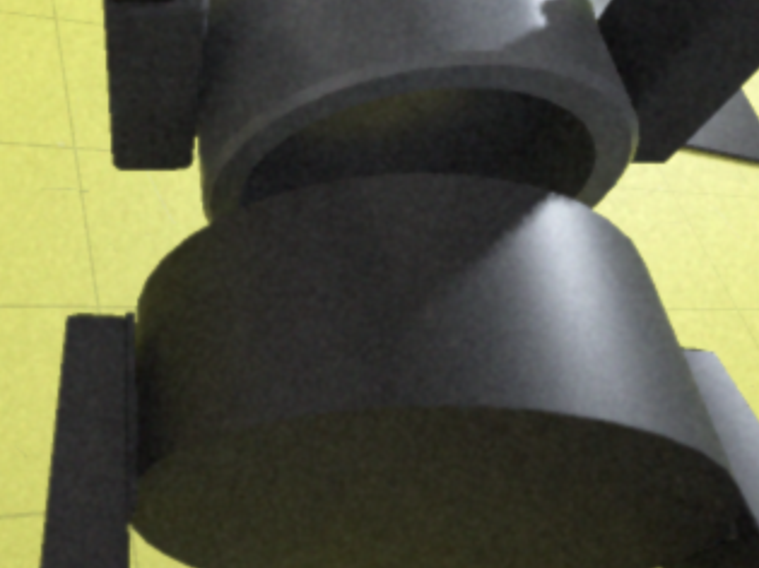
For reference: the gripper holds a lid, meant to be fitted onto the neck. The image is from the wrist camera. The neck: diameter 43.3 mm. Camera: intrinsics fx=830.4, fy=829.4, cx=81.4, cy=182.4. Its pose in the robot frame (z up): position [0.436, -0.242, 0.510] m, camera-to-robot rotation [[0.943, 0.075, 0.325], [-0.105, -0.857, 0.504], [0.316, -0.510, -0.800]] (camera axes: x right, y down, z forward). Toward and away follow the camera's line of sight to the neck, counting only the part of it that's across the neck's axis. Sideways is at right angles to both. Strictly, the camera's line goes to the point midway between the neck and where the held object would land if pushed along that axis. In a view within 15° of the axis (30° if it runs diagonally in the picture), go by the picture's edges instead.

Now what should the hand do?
Tilt the lid's rear end 7° further from the camera, pivoting on its leading end. Shift the lid 5.9 mm to the right and 3.0 mm nearer to the camera. Then guide it straight on.
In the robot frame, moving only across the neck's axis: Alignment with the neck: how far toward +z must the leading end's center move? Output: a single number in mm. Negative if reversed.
+6.2
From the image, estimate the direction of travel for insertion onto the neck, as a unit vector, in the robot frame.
[0.13, 0.99, -0.01]
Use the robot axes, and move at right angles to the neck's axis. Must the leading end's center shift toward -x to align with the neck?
no
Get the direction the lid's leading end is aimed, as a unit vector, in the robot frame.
[0.23, 0.97, -0.09]
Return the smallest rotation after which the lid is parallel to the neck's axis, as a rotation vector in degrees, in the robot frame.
[5, -1, 6]
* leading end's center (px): (373, 325)
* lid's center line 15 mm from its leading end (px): (395, 469)
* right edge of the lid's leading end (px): (646, 294)
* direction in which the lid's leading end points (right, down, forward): [0.09, -0.77, 0.64]
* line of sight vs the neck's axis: 59°
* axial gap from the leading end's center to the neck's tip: 12.8 mm
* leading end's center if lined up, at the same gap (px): (433, 305)
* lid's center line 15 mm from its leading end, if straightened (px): (401, 475)
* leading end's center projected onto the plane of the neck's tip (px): (353, 219)
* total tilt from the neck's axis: 7°
